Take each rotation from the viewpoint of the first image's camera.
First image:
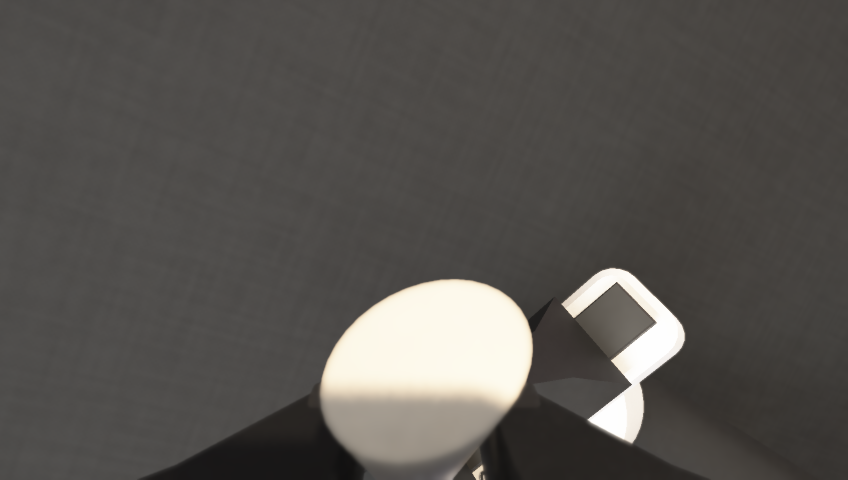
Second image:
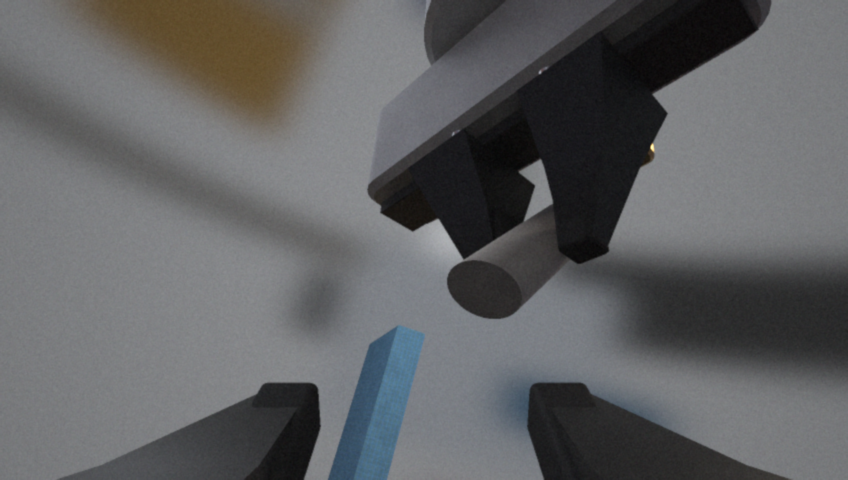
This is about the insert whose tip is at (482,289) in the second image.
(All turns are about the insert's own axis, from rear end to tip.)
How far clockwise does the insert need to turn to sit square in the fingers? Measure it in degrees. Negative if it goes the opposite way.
31
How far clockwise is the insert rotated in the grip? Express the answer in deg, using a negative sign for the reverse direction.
-31
